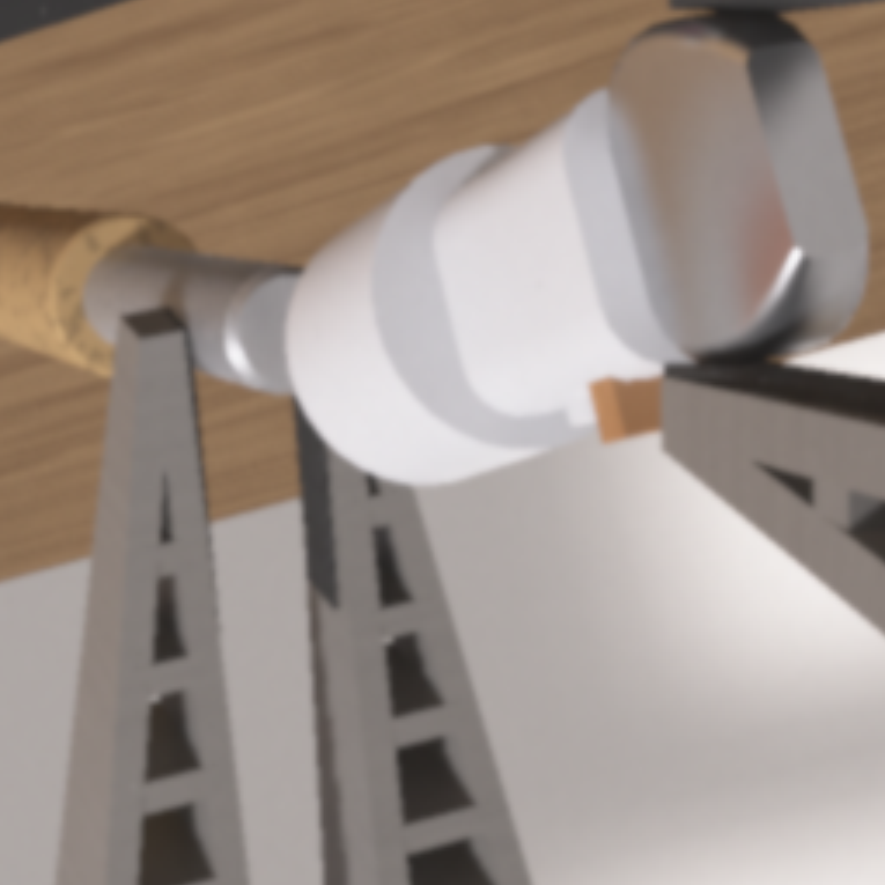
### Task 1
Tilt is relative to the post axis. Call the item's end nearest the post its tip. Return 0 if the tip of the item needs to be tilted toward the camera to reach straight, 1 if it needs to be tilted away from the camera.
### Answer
0
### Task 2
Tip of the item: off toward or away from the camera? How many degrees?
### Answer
Away, 4°
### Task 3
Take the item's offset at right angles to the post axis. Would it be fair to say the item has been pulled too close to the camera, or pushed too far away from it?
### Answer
pushed
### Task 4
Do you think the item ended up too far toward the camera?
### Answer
No
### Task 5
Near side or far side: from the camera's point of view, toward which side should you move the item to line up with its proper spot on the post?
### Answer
Near side
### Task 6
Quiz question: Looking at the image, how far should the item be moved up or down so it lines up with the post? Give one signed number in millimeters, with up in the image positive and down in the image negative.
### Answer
-0.9 mm
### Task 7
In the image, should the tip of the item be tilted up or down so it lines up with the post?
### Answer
up
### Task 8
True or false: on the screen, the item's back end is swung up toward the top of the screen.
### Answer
True
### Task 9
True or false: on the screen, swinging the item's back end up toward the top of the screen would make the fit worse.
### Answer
True
